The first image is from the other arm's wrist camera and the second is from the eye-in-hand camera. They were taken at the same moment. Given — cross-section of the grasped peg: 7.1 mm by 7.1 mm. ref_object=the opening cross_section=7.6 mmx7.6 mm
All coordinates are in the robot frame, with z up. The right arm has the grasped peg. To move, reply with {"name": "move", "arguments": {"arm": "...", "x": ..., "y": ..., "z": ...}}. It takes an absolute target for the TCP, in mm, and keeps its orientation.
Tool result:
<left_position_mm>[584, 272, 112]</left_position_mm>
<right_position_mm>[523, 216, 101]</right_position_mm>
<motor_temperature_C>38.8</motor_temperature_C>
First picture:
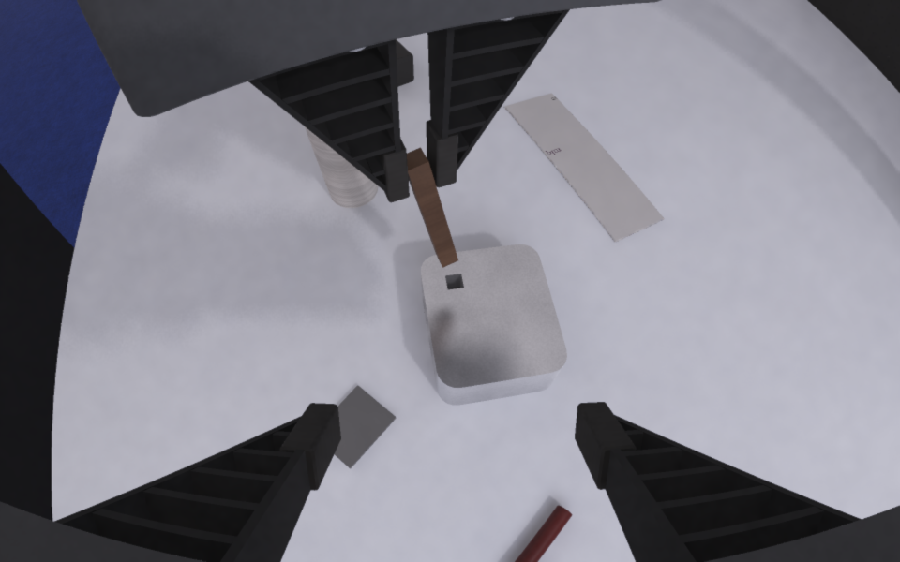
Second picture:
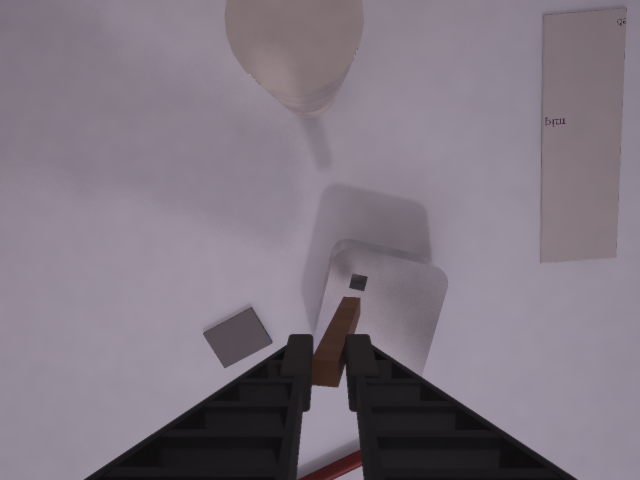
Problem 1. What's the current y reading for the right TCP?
216 mm
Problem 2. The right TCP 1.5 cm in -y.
{"name": "move", "arguments": {"arm": "right", "x": 523, "y": 201, "z": 101}}
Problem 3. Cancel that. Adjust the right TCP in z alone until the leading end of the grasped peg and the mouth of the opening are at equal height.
{"name": "move", "arguments": {"arm": "right", "x": 523, "y": 216, "z": 74}}
